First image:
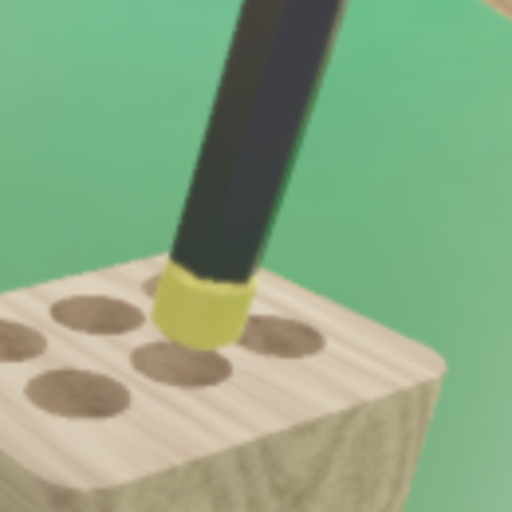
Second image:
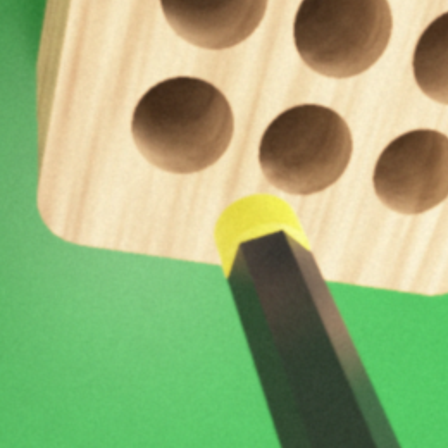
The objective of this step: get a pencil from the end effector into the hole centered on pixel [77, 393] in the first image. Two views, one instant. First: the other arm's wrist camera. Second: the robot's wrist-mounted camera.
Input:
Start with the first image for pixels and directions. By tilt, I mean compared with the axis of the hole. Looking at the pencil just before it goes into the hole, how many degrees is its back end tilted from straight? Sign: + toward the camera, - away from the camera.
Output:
+2.7°
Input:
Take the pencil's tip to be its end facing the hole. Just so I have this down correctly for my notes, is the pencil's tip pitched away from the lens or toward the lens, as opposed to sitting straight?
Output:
Away
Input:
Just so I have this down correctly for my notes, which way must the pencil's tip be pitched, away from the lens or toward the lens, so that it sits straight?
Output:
Toward
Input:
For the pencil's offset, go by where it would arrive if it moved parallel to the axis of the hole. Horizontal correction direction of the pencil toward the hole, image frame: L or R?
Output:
L
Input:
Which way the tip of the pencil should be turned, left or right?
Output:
It should be turned to the right.
